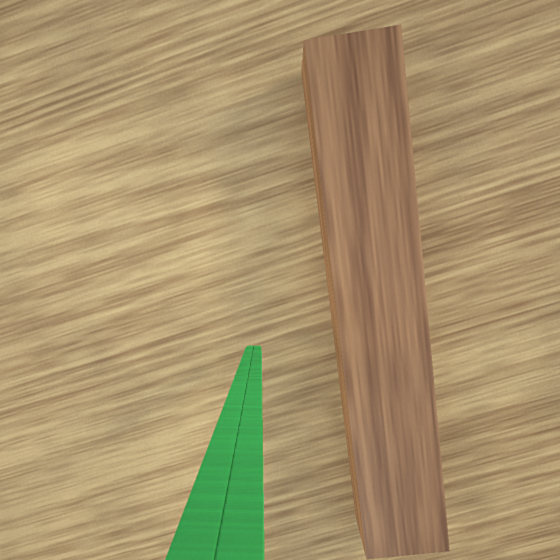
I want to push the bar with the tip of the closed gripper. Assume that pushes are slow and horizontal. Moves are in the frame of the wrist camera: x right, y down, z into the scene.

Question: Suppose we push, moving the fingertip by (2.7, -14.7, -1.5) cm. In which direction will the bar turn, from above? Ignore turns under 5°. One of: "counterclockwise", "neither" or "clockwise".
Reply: neither

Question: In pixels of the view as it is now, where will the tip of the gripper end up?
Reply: (315, 3)
